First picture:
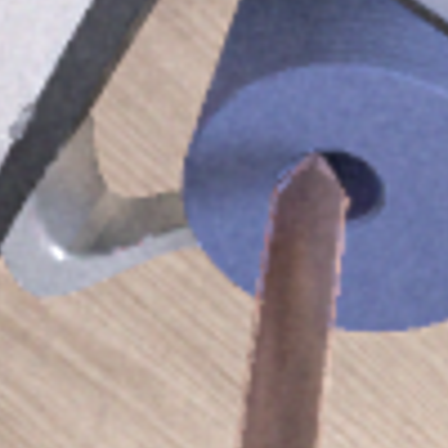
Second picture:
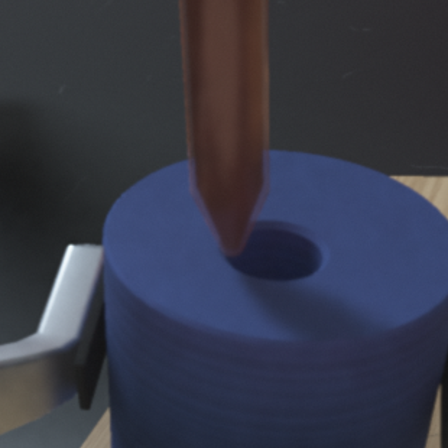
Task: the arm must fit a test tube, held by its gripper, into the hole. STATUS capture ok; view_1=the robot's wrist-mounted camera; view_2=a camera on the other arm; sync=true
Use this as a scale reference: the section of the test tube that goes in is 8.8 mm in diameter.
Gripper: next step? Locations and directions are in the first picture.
Swing the test tube's rear end 4° to the left and 4° further from the camera, pivoting on its tip. Shift the test tube 3.0 mm to the right and 5.9 mm further from the camera. Then guide it straight in.
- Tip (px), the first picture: (314, 160)
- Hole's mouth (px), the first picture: (332, 190)
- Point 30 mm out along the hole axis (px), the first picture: (293, 365)
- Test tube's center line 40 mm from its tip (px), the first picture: (284, 395)
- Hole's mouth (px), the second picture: (274, 249)
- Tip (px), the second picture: (232, 251)
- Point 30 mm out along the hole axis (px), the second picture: (295, 1)
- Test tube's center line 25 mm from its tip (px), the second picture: (224, 36)
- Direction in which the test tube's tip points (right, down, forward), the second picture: [-0.02, 0.81, 0.59]
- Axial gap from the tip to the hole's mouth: 2.0 mm
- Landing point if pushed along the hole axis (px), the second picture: (231, 266)
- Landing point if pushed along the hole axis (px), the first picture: (317, 149)
